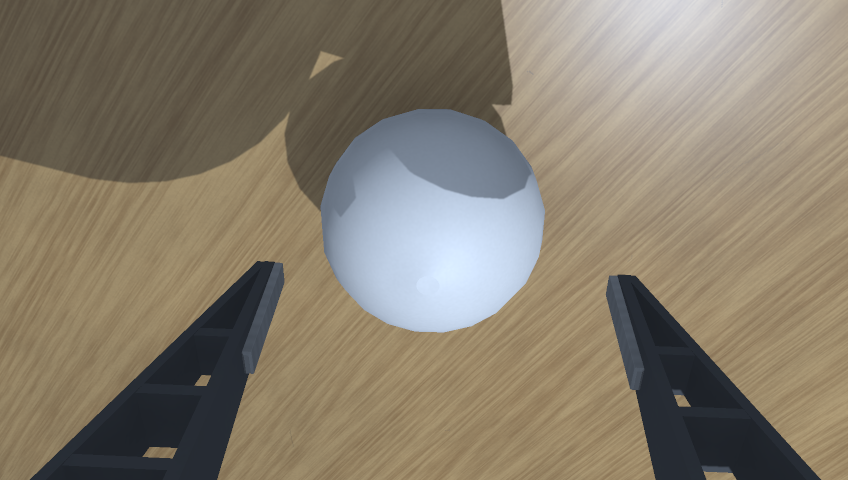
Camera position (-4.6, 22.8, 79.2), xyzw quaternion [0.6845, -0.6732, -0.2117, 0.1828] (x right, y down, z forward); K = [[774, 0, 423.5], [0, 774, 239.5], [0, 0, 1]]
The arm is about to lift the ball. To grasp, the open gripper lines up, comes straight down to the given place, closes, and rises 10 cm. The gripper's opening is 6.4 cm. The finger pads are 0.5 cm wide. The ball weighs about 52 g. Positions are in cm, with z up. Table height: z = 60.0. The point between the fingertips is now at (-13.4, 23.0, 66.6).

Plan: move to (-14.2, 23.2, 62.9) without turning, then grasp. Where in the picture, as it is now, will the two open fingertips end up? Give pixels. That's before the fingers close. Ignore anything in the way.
(305, 210) and (566, 220)

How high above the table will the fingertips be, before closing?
2.9 cm

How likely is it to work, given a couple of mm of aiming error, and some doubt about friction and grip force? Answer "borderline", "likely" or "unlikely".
likely

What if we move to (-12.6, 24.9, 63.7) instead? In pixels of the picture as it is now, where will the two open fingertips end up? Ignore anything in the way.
(223, 167) and (505, 176)
